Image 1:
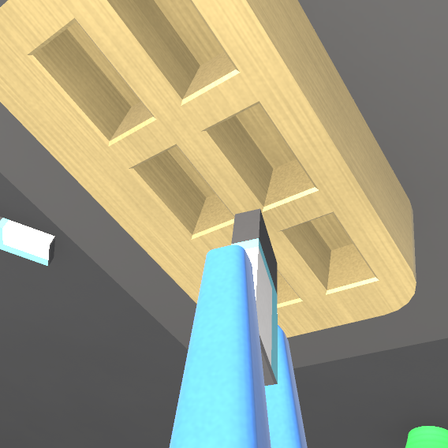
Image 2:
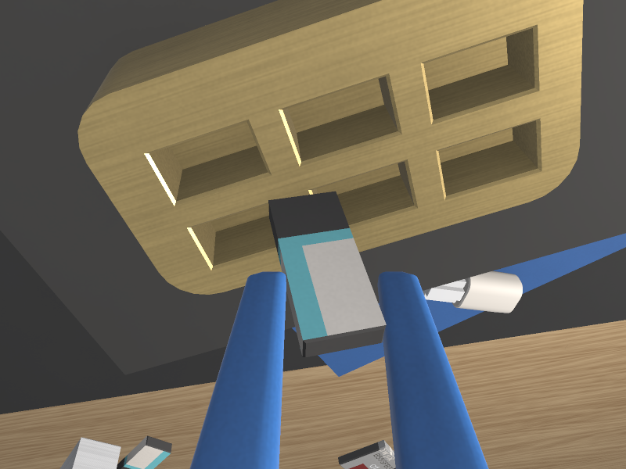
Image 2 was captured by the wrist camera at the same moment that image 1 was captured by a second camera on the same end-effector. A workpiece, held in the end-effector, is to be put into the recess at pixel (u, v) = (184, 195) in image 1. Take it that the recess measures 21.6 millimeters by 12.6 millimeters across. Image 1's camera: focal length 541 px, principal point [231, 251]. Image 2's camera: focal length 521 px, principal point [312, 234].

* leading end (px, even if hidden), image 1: [256, 238]
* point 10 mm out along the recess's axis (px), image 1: [171, 225]
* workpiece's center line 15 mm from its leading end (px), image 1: [254, 282]
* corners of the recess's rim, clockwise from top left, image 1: [132, 169], [175, 147], [234, 220], [191, 236]
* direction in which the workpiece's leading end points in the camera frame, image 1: [0.07, -0.57, 0.82]
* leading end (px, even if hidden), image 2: [301, 203]
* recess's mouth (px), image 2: [342, 122]
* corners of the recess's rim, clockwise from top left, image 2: [282, 111], [386, 77], [398, 132], [301, 163]
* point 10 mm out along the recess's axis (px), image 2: [349, 144]
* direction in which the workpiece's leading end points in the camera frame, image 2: [-0.22, -0.72, 0.66]
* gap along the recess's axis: 6.3 mm
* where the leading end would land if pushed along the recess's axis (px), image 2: [299, 187]
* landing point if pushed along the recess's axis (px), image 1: [261, 219]
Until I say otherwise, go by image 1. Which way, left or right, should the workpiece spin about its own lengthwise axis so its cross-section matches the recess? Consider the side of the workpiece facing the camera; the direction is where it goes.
left
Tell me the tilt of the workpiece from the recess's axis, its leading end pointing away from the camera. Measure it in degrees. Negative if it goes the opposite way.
12
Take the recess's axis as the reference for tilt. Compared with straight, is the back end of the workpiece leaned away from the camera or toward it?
Toward the camera
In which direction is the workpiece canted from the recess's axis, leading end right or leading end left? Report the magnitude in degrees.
left, 5°
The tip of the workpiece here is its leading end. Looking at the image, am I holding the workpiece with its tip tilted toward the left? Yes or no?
Yes
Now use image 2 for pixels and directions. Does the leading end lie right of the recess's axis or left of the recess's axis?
left
